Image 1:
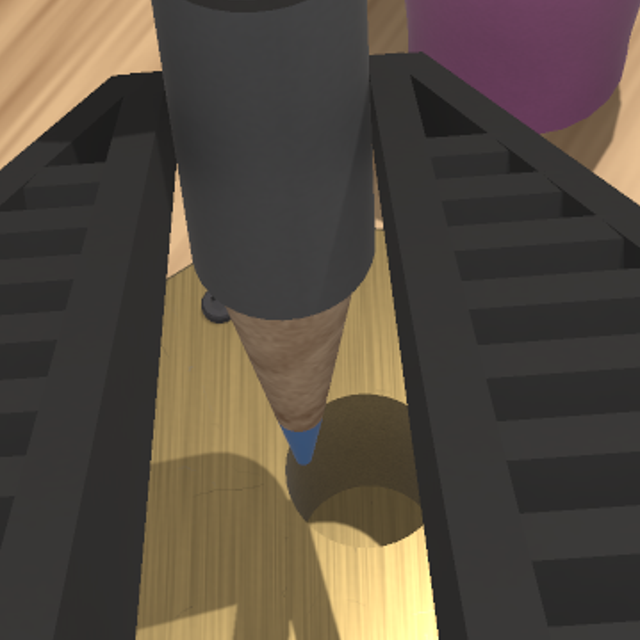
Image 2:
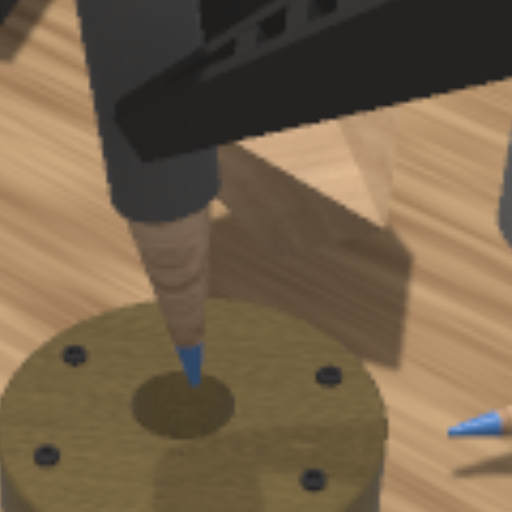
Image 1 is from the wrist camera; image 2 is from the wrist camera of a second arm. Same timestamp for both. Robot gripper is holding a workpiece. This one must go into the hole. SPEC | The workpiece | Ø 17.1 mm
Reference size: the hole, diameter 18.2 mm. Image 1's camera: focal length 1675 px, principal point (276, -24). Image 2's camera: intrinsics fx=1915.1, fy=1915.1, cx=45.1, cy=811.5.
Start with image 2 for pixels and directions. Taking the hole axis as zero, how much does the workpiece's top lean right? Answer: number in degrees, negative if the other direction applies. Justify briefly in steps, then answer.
Lower end at (195, 383)
50 mm back along its center line: (153, 114)
If it were straight, that would be at (199, 114)
The difference has a component of 45.5 px left
At about 6.79 px/mm, that's 45.5 / 6.79 = 6.7 mm
Its top leans asin(6.7 / 50) = 8° that way, so its lower end points right
So: -8
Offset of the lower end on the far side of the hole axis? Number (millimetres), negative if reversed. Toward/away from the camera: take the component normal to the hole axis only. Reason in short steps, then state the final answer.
Image 2: lower end at (195, 383), hole at (182, 404)
Image 1: lower end at (303, 457), hole at (365, 468)
Let g be the gap along the axis, d the offset away from image 2's camera, and s the offset to the right in image 2
s ≈ 2.0 mm
In image 2 it looks 3.5 mm out along the axis: 0.76 g + 0.65 d = 3.5
In image 1 it looks -6.5 mm across the axis (right is positive): 0.99 d + 0.12 s = -6.5
Solving: g = 10.4 mm, d = -6.8 mm
So: -6.8
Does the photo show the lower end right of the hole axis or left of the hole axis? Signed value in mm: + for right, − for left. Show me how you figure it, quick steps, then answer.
Lower end at (195, 383), hole at (182, 404)
Gap along the axis ≈ 10.3 mm
Pushed straight in, it lands at (194, 430)
Its miss has a component of 11.9 px right
Scale that way ≈ 5.79 px/mm
Offset = 11.9 / 5.79 = 2.1 mm
So: 2.1
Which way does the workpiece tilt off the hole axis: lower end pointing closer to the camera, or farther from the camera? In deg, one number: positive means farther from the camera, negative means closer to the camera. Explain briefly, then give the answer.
If it were straight, the workpiece would be seen about 50° from end-on
It's seen about 52° from end-on
Its top leans 52 - 50 = 2° farther from the camera, so its lower end points closer to the camera
So: -2
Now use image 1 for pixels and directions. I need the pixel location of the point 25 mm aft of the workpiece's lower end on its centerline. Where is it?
(290, 321)
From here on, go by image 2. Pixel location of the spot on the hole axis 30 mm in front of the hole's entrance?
(184, 259)
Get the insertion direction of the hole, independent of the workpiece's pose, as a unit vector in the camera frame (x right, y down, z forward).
[0.05, 0.61, 0.79]
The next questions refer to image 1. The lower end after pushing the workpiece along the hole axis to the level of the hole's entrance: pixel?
(308, 495)
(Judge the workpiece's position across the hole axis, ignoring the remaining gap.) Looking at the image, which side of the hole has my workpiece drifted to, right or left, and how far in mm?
Left, 6.7 mm
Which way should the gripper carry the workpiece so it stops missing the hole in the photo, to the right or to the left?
It should carry it to the right.
